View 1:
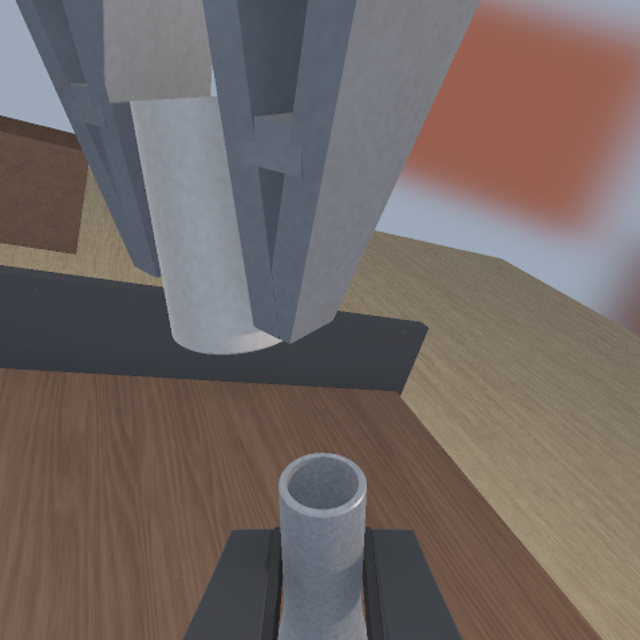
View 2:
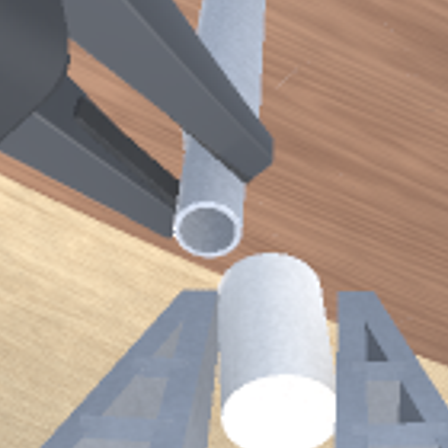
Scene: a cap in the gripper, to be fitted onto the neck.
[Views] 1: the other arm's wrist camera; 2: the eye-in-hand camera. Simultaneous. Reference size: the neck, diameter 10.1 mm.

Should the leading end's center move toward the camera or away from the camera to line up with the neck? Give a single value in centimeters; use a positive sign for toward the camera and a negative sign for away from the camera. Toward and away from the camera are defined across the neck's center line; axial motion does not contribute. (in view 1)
0.5
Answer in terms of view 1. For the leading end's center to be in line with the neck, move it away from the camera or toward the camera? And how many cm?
0.5 cm toward
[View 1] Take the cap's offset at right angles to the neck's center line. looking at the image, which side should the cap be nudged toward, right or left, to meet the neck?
right
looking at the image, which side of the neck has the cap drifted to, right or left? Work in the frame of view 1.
left
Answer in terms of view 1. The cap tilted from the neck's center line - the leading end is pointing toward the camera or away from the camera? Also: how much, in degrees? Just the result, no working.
3° toward
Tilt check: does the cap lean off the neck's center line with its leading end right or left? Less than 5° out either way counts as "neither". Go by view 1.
neither
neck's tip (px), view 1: (322, 481)
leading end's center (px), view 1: (238, 326)
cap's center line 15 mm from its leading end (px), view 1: (220, 181)
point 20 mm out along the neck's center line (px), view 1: (322, 325)
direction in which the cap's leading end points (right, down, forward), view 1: [0.05, 0.92, 0.39]
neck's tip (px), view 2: (207, 230)
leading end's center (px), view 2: (268, 292)
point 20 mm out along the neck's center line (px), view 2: (198, 320)
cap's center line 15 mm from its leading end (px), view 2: (276, 372)
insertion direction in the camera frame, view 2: [-0.06, -0.42, 0.91]
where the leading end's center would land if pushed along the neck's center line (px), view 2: (270, 213)
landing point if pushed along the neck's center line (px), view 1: (248, 458)
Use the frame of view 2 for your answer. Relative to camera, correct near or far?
Far
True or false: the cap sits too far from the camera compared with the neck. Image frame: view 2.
False
